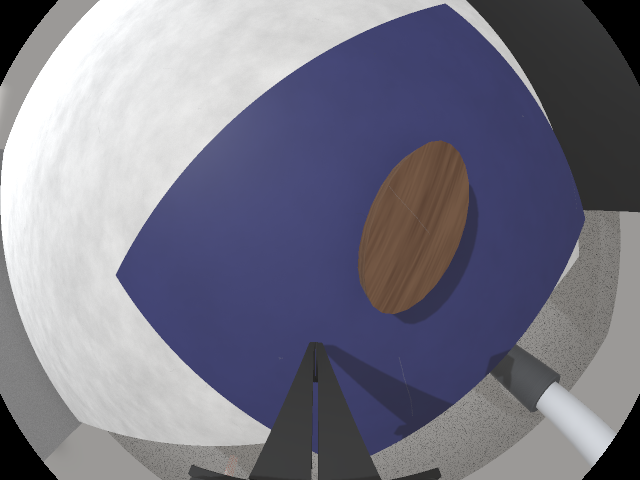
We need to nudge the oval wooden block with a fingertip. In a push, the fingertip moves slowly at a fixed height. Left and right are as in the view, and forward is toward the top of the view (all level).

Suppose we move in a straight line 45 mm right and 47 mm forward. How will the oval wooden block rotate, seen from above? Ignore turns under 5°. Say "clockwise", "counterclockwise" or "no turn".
no turn

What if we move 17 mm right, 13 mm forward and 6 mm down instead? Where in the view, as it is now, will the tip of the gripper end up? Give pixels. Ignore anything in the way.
[336, 325]

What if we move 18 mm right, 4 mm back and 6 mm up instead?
[338, 352]

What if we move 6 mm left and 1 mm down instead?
[308, 343]

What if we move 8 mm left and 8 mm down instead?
[306, 338]
